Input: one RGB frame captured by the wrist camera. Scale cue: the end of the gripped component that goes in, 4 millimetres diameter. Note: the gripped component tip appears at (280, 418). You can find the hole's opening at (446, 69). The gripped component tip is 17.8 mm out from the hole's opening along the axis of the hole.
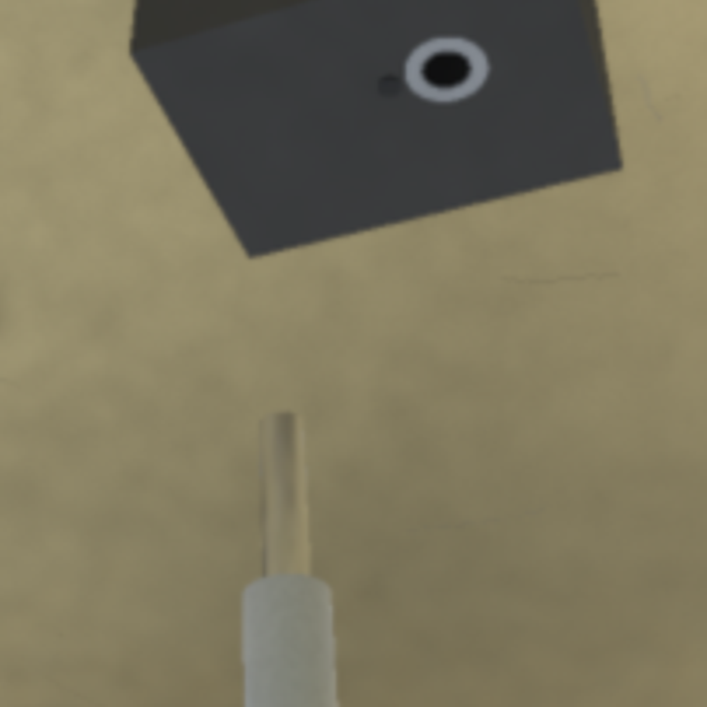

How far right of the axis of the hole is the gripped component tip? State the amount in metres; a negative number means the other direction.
-0.0147

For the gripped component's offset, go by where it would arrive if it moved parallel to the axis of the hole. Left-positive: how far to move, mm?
-14.7 mm

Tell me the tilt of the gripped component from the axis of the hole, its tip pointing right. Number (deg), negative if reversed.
-3

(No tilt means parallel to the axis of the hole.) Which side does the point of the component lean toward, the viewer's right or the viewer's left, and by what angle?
The viewer's left, 3°

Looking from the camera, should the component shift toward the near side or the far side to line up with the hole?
Near side
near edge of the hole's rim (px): (447, 49)
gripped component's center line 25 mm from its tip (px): (289, 672)
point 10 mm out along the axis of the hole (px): (452, 154)
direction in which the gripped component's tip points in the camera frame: [-0.04, -0.81, 0.59]
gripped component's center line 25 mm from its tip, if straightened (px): (274, 672)
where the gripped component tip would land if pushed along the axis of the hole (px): (284, 269)
